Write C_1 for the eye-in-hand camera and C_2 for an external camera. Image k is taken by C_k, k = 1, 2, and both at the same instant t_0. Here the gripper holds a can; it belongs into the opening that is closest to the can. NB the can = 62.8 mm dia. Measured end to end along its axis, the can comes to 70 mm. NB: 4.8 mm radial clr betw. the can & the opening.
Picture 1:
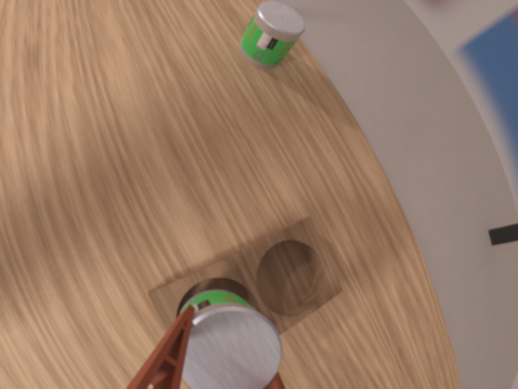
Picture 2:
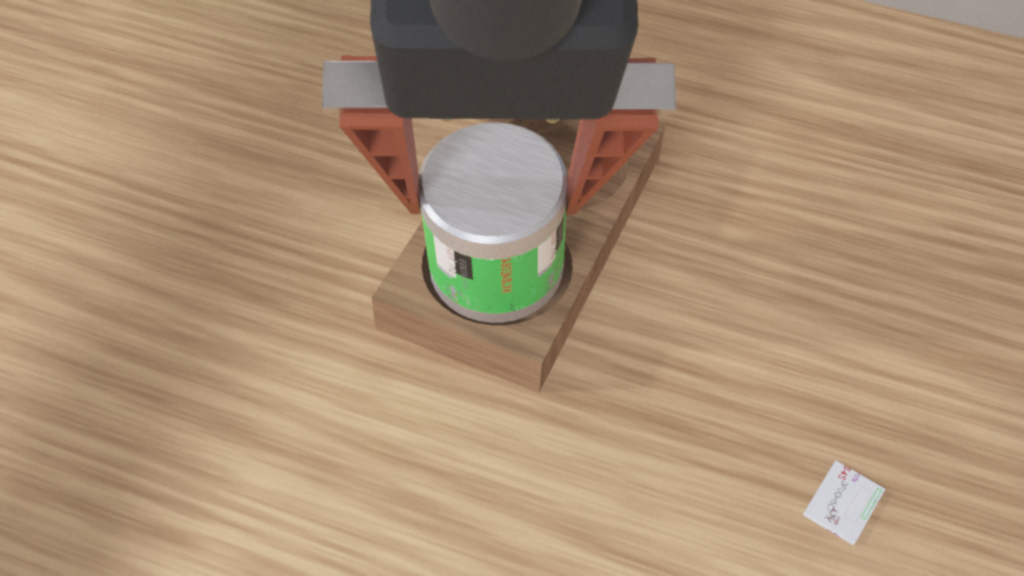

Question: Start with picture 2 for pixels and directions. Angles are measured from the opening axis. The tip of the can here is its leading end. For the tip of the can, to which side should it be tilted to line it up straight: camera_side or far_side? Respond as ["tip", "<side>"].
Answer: ["tip", "camera_side"]

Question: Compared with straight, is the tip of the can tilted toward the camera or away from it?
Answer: The tip is tilted 6° away from the camera.

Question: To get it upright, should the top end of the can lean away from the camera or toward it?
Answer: away

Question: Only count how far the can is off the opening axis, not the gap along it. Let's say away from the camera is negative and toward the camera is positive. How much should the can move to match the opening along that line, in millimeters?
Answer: -6 mm

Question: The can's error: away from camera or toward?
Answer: Toward the camera.

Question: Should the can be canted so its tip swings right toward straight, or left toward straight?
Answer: Left
